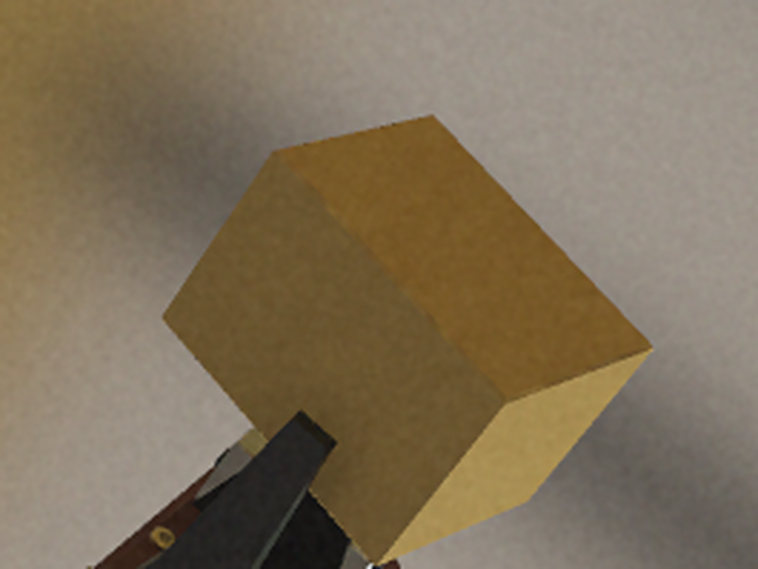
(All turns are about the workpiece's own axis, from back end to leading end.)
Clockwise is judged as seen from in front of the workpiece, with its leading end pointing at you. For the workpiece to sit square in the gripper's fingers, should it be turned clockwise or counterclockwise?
Counterclockwise
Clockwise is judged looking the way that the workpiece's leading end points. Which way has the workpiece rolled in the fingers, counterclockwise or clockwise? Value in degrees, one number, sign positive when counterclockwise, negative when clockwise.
13
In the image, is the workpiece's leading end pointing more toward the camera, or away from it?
Toward
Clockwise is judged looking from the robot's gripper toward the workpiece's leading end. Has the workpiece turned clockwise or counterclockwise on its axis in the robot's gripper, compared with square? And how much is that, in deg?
13° counterclockwise
